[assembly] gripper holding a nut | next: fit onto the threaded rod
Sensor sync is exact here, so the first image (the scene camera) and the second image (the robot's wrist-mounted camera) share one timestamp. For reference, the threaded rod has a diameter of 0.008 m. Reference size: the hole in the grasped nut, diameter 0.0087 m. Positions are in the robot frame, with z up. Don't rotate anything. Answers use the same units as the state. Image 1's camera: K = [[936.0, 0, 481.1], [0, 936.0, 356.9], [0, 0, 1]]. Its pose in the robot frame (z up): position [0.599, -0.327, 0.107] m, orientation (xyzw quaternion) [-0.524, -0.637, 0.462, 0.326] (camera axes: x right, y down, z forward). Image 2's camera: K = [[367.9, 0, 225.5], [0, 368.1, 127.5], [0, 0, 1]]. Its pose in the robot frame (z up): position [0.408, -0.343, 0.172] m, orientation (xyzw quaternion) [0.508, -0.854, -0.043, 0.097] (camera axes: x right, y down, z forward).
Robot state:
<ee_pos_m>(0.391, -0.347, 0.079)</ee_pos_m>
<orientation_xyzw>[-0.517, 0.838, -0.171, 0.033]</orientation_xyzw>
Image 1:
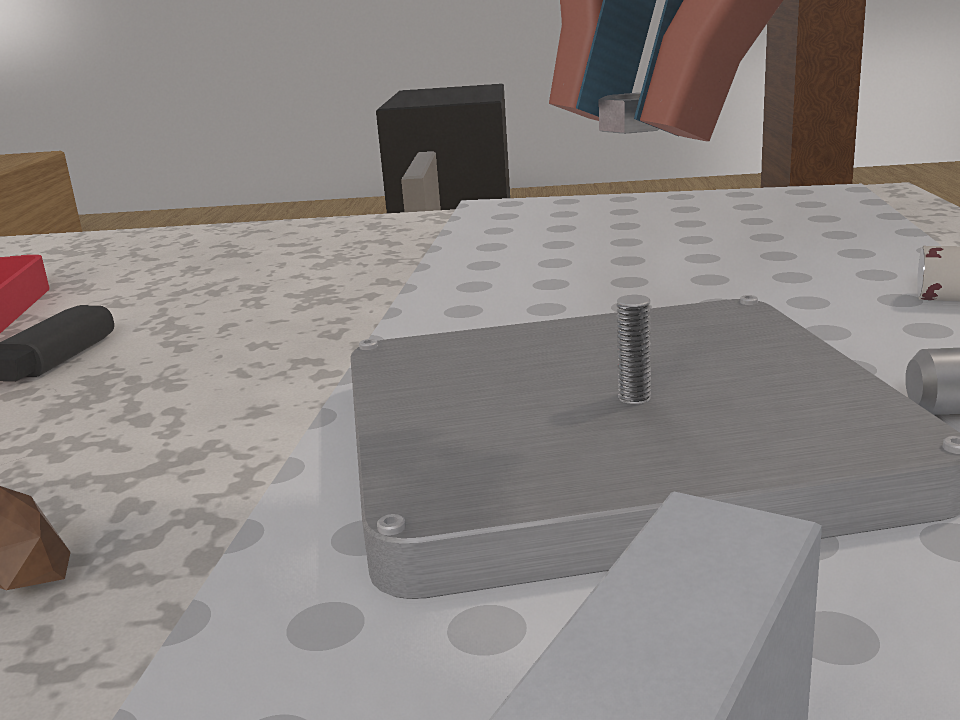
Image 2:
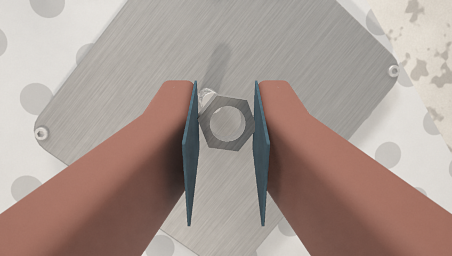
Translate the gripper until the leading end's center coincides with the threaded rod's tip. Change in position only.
(0.000, 0.000, -0.039)
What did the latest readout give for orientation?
[-0.517, 0.838, -0.171, 0.033]
